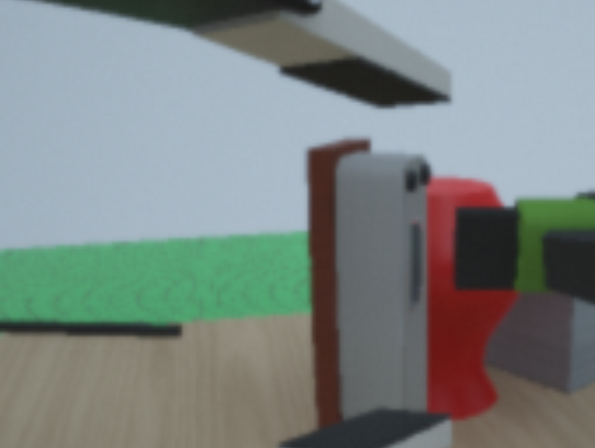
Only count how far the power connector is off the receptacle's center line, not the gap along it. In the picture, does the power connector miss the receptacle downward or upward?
It misses upward in the picture.
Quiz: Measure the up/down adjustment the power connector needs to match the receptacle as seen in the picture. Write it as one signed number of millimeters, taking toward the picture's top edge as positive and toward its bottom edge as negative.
-5 mm
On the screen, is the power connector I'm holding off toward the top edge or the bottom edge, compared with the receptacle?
top
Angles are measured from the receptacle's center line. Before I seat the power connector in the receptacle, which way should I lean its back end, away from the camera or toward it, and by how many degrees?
Toward the camera, by 17 degrees.
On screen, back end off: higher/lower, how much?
Higher, 4°
